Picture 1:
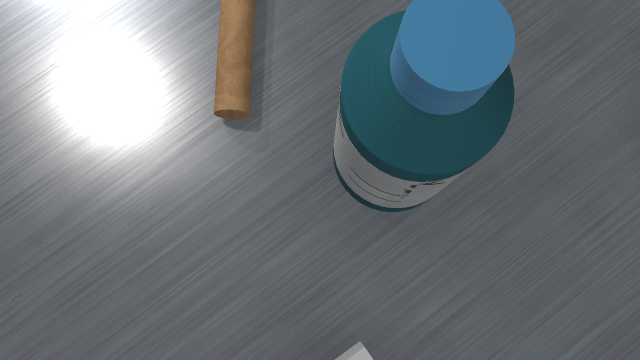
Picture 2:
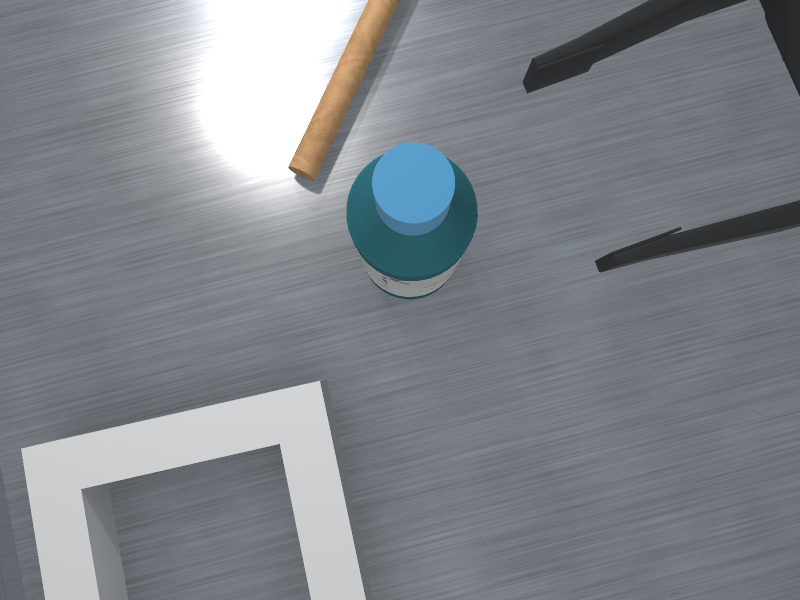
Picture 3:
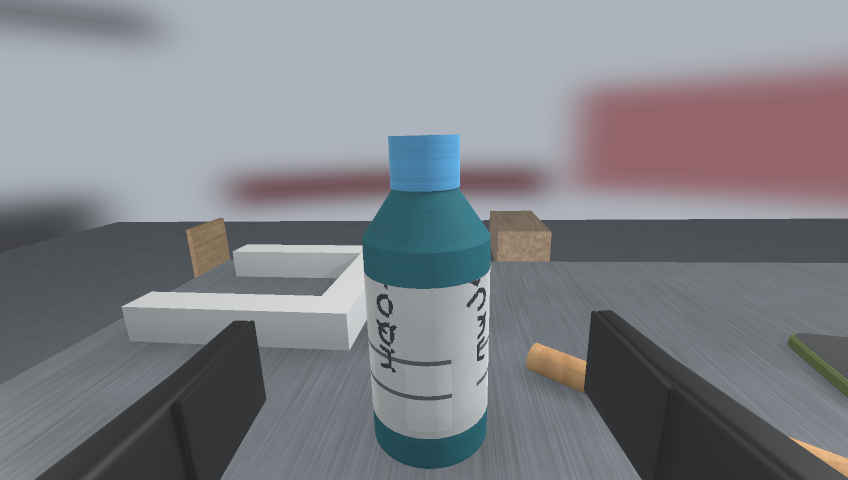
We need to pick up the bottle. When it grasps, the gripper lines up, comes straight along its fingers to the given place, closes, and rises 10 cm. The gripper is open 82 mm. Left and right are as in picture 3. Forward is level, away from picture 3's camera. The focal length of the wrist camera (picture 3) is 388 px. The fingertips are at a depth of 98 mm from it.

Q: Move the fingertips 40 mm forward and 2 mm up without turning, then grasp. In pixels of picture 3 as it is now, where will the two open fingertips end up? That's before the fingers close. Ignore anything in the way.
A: [305, 292] and [539, 285]

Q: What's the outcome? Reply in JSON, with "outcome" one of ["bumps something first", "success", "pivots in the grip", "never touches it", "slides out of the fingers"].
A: {"outcome": "never touches it"}

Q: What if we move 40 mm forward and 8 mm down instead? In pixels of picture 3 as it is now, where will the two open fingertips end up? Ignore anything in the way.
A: [309, 316] and [540, 310]

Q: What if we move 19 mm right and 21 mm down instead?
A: [344, 428] and [652, 418]

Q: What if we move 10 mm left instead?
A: [222, 361] and [548, 352]

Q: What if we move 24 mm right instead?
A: [356, 358] and [682, 349]

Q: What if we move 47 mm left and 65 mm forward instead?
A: [212, 274] and [410, 268]

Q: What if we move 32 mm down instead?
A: [276, 464] and [576, 455]

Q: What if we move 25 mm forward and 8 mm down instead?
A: [295, 337] and [552, 330]

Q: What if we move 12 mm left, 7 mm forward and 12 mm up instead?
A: [218, 306] and [533, 298]
